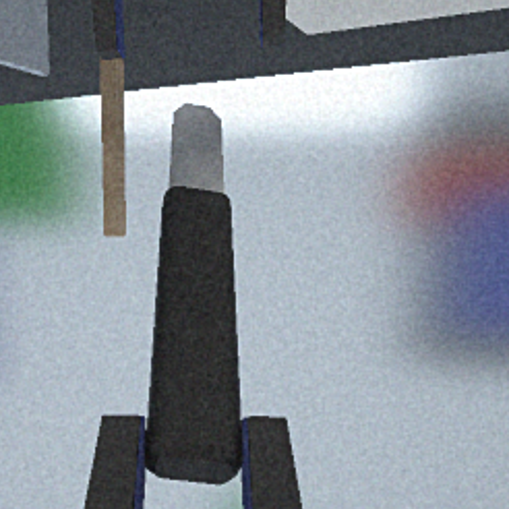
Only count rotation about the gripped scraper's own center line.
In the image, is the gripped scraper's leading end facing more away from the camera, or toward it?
away
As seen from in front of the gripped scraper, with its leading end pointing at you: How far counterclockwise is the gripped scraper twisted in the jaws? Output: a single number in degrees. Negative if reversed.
10.5
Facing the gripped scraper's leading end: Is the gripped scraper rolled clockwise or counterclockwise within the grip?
counterclockwise
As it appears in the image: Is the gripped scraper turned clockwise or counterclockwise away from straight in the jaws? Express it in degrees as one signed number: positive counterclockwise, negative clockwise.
-10.5
